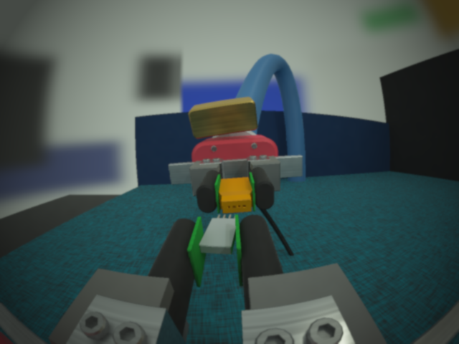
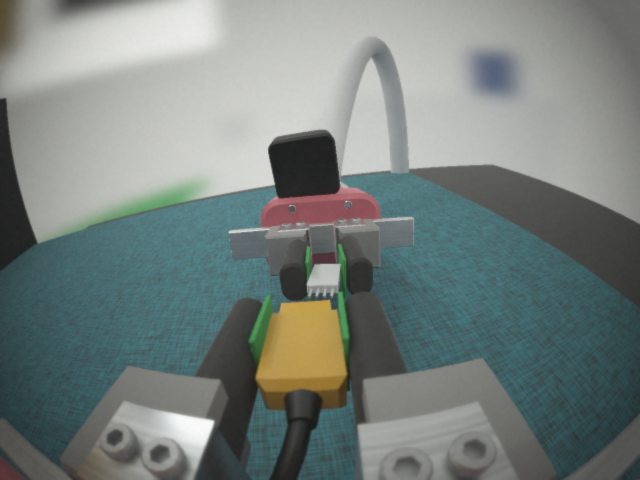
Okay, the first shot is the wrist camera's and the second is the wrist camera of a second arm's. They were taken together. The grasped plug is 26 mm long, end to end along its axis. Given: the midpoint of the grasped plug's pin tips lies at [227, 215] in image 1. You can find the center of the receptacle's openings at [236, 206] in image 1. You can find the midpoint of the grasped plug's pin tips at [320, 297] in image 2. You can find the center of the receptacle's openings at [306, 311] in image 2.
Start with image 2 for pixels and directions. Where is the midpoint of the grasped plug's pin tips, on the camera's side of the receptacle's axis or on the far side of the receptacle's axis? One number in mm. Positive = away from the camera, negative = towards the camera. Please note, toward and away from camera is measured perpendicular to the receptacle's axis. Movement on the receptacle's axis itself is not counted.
-0.3
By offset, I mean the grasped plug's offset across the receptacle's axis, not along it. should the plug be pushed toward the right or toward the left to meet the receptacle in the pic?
toward the left
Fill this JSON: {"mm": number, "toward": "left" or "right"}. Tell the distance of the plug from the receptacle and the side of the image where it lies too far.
{"mm": 4.4, "toward": "right"}
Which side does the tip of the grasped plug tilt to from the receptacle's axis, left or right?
Left
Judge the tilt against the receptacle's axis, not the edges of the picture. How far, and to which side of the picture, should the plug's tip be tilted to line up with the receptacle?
9° to the right
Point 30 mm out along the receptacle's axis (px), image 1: [239, 241]
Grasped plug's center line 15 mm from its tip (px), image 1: [221, 233]
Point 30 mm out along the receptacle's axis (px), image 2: [308, 272]
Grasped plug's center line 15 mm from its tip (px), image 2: [325, 278]
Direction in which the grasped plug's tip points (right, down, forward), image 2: [-0.13, 0.29, -0.95]
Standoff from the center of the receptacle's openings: 8.6 mm
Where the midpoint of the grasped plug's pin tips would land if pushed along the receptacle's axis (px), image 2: [320, 310]
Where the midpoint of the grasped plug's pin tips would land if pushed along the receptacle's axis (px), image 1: [227, 207]
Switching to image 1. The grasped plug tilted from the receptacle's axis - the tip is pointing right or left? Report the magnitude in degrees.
Right, 9°
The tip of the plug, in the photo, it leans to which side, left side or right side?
right
